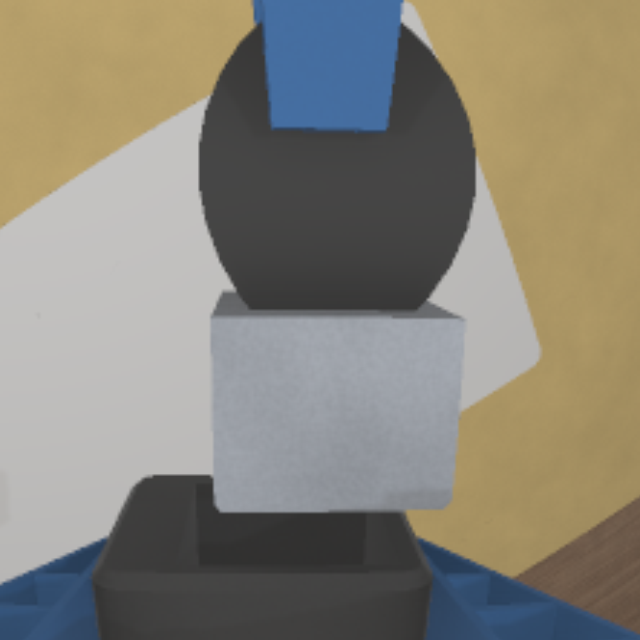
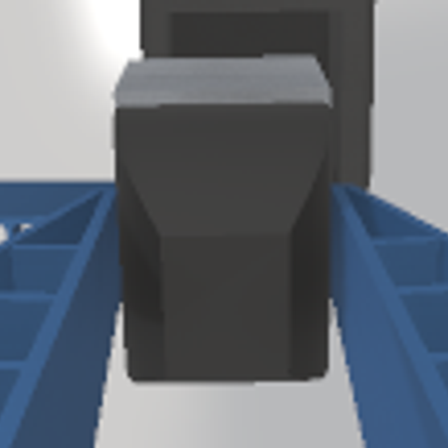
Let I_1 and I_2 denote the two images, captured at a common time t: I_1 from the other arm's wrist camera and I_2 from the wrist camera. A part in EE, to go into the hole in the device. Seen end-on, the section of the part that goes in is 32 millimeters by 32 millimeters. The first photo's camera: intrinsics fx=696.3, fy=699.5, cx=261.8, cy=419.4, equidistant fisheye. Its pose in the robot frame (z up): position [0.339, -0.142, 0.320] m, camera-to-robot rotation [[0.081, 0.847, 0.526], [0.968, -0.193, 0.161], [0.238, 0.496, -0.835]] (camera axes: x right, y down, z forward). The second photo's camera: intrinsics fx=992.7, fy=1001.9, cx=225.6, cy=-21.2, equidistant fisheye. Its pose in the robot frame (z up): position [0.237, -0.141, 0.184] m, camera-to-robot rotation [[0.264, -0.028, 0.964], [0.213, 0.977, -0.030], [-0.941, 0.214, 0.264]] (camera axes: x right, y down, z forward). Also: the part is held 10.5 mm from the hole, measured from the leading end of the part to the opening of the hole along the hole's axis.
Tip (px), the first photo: (323, 472)
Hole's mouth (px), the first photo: (285, 519)
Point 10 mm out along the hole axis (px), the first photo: (285, 462)
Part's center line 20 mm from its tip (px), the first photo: (326, 343)
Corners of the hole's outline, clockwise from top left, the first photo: (195, 483), (368, 483), (399, 563), (175, 565)
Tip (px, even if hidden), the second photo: (223, 145)
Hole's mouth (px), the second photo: (253, 100)
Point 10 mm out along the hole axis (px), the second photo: (255, 113)
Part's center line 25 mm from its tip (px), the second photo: (223, 191)
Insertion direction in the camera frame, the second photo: [-0.01, -0.11, 0.99]
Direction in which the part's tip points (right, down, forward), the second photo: [-0.01, -0.11, 0.99]
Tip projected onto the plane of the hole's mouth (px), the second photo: (222, 130)
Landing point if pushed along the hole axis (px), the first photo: (321, 533)
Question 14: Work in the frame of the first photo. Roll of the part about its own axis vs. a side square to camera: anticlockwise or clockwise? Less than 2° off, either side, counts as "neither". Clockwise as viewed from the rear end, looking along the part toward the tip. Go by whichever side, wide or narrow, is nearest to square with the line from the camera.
Anticlockwise
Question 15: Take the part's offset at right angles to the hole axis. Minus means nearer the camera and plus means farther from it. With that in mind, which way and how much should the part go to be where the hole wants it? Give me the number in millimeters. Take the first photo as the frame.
+5 mm
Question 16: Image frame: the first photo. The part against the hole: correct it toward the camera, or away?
away
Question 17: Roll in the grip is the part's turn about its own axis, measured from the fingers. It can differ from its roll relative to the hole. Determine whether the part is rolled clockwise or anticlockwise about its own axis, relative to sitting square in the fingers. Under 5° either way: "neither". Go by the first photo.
neither
